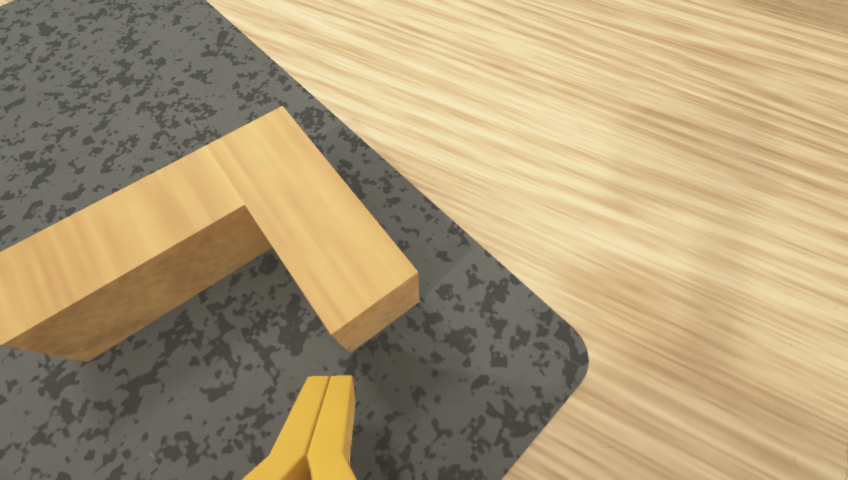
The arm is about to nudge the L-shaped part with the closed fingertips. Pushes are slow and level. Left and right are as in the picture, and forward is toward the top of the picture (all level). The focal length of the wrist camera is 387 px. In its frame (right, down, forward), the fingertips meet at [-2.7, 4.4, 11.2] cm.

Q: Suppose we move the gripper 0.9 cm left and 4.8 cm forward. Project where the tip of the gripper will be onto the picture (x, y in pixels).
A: [321, 239]

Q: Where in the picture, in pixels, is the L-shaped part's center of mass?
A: [237, 238]

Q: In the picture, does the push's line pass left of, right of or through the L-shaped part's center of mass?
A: Right of it

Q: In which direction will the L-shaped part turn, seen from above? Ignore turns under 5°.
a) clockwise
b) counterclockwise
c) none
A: b
